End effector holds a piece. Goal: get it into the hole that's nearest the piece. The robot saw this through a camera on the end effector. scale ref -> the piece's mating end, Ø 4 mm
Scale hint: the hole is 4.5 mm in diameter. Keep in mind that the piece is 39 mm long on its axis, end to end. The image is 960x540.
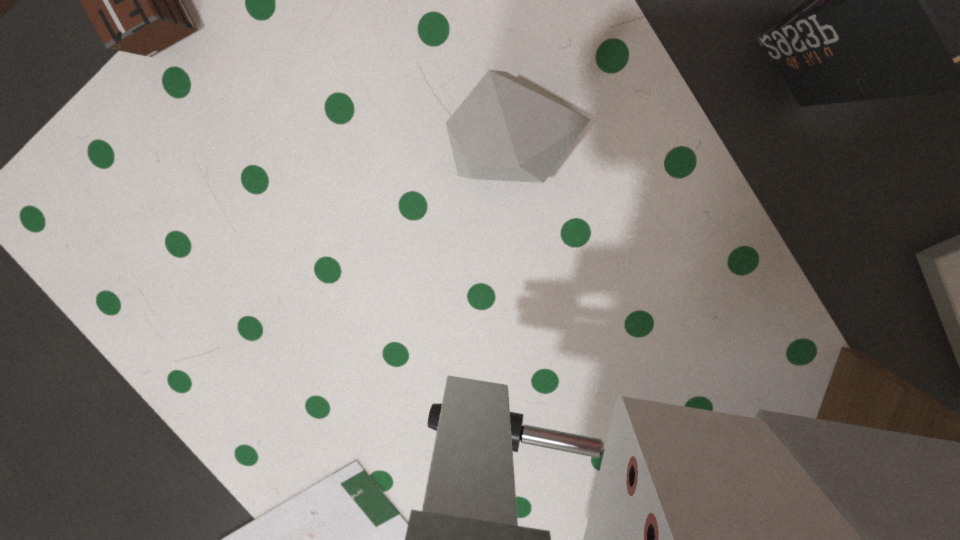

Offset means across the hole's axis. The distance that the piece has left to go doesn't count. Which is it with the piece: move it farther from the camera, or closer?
Move it farther from the camera, 3.1 mm.

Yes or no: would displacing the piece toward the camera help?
No

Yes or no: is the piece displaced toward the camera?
Yes

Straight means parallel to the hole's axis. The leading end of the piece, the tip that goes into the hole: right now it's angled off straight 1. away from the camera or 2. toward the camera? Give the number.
2

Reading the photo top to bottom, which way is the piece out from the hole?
Toward the top

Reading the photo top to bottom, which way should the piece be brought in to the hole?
Toward the bottom
